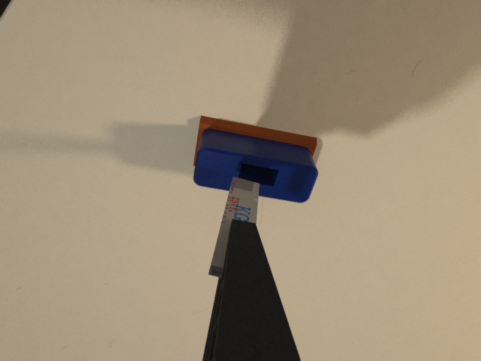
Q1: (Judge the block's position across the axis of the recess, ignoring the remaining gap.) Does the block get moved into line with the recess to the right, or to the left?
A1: right
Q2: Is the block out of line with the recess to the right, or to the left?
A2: left
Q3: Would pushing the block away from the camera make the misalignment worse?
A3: No
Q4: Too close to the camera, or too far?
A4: Too close.
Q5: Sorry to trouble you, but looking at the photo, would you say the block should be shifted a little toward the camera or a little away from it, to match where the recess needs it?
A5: away
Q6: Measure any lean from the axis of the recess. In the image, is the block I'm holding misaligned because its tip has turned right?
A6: Yes
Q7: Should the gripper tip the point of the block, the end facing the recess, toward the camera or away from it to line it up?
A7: Toward the camera
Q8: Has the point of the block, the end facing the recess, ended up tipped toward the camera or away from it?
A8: Away from it
